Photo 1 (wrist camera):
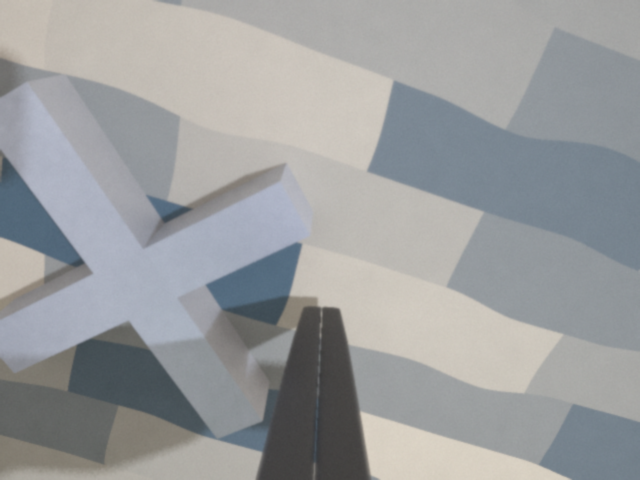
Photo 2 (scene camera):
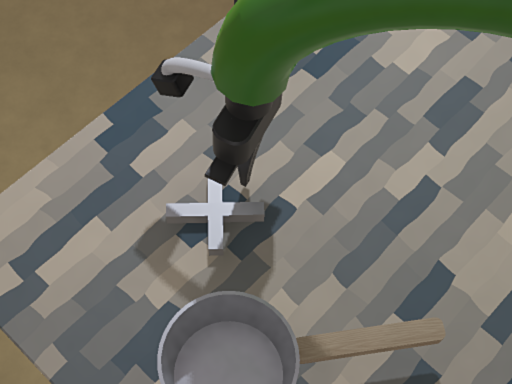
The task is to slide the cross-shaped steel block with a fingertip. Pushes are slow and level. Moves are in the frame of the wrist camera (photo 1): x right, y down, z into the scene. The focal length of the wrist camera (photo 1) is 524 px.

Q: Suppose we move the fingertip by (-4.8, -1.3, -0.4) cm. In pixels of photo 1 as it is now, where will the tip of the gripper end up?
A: (145, 270)

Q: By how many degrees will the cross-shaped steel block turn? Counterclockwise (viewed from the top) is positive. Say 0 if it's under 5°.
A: 0

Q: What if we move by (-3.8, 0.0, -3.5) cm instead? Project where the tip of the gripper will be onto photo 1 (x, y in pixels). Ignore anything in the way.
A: (141, 338)

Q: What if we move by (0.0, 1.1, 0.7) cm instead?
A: (321, 348)
